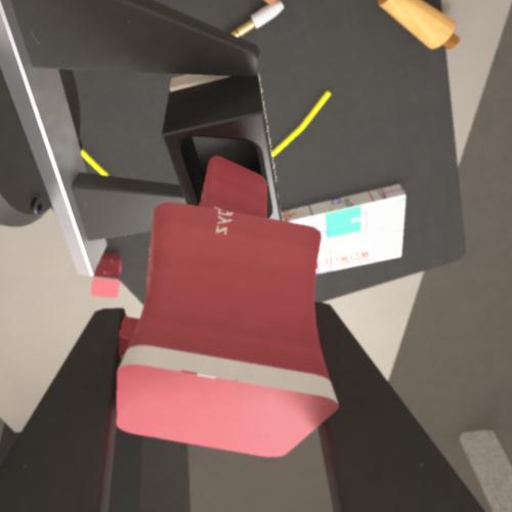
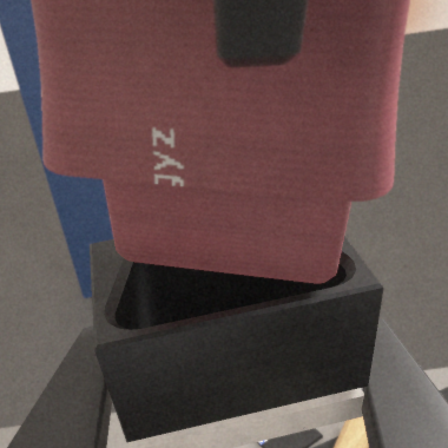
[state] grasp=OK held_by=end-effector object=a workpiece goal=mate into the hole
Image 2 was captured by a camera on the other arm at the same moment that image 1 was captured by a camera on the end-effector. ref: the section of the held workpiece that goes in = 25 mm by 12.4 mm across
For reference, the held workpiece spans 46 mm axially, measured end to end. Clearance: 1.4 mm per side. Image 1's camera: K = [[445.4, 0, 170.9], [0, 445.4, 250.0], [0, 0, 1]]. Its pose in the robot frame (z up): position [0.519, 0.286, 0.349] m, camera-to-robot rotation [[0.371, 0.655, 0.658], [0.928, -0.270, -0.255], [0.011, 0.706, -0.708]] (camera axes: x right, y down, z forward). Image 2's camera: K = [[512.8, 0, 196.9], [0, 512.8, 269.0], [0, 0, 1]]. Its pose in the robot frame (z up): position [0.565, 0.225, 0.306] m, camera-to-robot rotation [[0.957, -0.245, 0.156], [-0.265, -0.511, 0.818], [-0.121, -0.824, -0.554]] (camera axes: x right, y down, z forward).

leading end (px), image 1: (229, 202)
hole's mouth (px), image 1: (228, 189)
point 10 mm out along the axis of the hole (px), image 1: (228, 220)
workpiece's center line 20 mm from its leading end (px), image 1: (223, 278)
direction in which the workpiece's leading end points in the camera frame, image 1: [0.14, -0.77, 0.62]
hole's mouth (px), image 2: (221, 261)
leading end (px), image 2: (229, 239)
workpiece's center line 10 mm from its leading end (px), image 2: (230, 166)
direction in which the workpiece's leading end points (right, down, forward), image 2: [0.03, 0.73, 0.68]
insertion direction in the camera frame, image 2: [0.11, 0.77, 0.63]
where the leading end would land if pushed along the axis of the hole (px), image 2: (231, 259)
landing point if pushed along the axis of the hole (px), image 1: (229, 193)
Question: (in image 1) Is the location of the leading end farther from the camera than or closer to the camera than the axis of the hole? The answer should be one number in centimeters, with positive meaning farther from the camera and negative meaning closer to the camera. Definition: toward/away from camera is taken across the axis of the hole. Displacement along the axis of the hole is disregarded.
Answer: 0.1
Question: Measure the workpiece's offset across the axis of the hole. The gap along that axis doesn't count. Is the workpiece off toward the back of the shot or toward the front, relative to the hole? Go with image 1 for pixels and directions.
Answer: Toward the back
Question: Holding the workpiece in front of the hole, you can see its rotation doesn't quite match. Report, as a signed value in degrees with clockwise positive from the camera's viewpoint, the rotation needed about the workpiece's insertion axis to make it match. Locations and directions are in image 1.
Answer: -23 degrees
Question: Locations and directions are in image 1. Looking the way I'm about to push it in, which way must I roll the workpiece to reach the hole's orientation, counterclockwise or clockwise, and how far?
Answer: Counterclockwise, 23°.
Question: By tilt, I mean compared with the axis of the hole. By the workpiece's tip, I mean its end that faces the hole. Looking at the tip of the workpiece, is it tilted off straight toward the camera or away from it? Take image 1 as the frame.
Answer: Toward
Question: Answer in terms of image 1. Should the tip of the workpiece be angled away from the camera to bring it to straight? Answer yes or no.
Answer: yes
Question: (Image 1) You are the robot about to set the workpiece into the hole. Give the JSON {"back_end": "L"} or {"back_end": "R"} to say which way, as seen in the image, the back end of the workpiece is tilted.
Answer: {"back_end": "L"}
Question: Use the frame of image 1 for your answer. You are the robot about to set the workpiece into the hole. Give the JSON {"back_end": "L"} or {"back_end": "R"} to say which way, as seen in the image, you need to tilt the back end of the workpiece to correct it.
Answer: {"back_end": "R"}
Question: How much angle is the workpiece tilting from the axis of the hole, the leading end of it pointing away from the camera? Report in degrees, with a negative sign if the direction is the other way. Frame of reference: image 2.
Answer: 4
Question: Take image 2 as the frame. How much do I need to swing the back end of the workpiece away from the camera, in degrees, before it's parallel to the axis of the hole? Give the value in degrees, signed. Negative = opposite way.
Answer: 4
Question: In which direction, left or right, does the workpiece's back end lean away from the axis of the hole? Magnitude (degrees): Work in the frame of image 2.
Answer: 4 deg right
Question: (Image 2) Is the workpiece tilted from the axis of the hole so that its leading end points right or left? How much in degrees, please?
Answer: 4 deg left
